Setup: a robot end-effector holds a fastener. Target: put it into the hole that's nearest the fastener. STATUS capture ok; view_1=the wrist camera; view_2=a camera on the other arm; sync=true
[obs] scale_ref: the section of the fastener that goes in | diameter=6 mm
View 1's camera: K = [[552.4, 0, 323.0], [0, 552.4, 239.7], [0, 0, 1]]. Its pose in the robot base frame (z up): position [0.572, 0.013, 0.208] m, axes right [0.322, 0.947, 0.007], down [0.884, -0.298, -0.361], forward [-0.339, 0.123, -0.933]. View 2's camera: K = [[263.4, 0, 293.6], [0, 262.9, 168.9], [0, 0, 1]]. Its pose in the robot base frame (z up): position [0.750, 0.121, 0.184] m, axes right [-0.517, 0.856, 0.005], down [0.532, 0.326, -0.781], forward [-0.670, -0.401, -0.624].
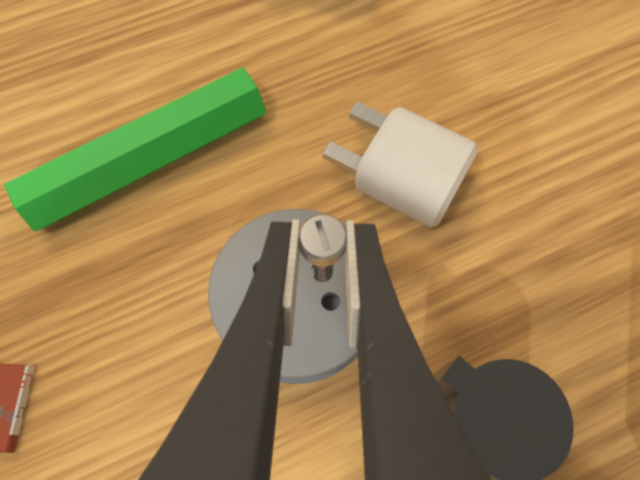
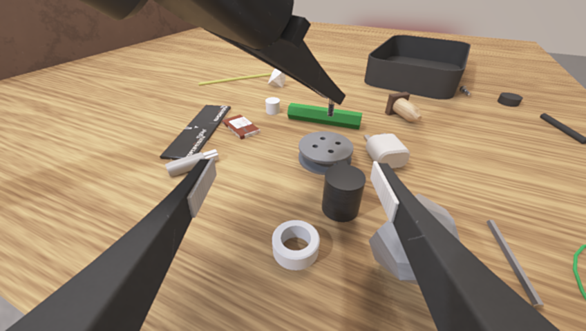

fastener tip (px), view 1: [322, 272]
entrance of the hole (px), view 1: [330, 301]
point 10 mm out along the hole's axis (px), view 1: [331, 293]
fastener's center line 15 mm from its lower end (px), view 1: [322, 254]
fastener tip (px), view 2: [330, 115]
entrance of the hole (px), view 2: [330, 151]
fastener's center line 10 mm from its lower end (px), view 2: [331, 106]
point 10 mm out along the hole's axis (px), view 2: [331, 143]
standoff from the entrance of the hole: 43.1 mm
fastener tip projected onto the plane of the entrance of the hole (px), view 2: [326, 151]
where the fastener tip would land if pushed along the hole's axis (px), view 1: [321, 310]
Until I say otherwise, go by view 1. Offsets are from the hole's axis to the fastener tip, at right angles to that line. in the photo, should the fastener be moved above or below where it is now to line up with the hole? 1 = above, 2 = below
1
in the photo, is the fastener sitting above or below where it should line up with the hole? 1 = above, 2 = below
2
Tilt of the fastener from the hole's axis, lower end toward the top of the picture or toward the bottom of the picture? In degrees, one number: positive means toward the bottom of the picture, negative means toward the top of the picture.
0
